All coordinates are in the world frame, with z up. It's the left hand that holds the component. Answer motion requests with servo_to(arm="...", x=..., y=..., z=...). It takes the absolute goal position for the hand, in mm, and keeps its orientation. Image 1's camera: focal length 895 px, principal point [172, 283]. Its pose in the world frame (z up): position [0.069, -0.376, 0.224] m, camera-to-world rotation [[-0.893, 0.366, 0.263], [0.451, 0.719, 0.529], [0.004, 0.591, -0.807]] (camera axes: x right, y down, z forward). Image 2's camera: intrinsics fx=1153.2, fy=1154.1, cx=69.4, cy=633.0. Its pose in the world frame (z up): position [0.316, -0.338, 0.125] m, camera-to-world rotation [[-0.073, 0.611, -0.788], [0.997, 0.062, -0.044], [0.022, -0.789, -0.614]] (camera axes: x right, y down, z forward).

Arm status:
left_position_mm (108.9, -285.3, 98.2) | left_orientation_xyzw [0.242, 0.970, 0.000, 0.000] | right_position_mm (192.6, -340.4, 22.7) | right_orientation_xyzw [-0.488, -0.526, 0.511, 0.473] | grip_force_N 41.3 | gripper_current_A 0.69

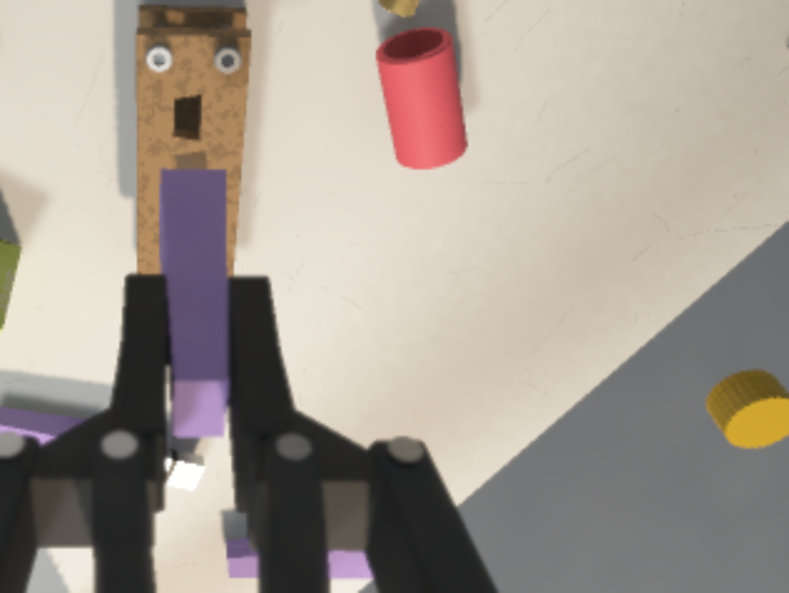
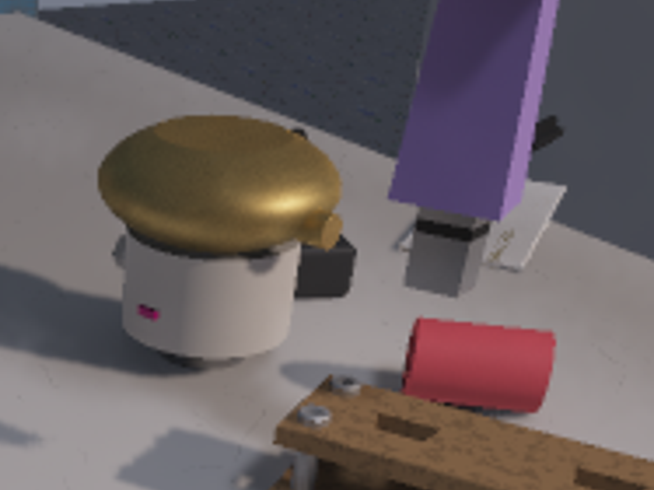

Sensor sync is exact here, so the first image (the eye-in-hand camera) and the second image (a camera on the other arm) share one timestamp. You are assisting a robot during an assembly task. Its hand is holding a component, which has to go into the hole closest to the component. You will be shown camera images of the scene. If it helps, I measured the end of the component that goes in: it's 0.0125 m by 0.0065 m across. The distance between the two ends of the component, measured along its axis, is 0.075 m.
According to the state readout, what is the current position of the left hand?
(108.9, -285.3, 98.2)

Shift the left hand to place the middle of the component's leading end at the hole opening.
servo_to(arm="left", x=108.9, y=-285.3, z=70.0)

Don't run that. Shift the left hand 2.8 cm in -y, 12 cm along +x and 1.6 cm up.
servo_to(arm="left", x=228.9, y=-313.3, z=114.2)
